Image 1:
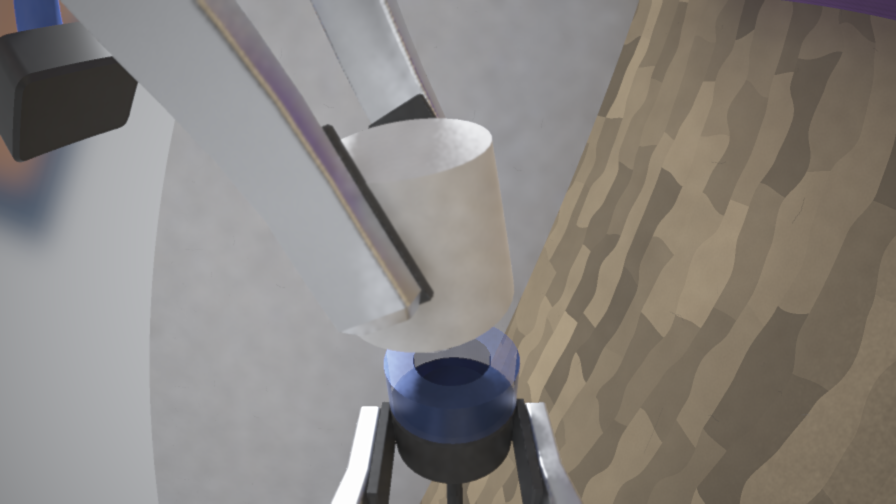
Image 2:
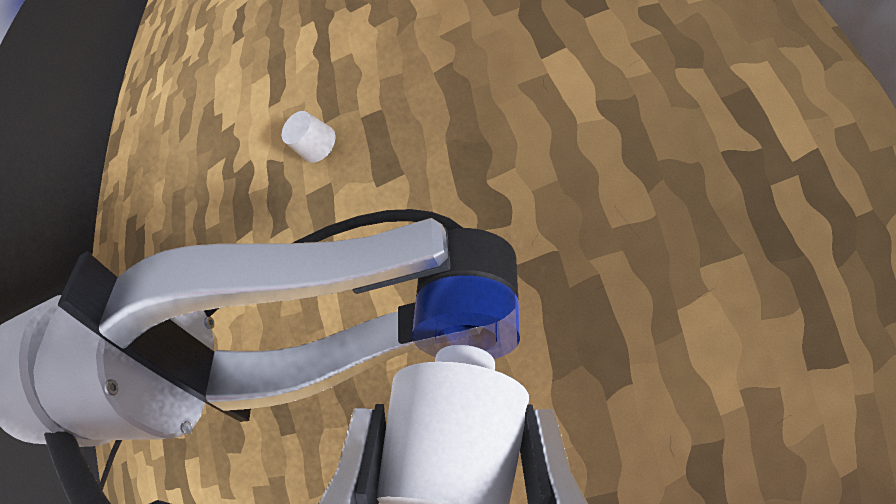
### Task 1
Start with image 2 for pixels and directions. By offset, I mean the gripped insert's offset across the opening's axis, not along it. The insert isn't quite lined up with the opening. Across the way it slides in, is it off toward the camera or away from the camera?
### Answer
toward

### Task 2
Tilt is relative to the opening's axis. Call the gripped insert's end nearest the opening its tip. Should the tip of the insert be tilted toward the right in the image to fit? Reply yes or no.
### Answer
no

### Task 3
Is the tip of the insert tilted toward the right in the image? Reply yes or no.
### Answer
yes

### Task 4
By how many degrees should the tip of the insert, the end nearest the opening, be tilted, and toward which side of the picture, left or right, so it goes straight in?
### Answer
6° to the left

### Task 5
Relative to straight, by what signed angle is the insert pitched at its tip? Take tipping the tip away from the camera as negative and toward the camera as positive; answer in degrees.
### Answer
-3°

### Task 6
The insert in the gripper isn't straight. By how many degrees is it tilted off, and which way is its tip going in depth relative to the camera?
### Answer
3°, tip away from the camera
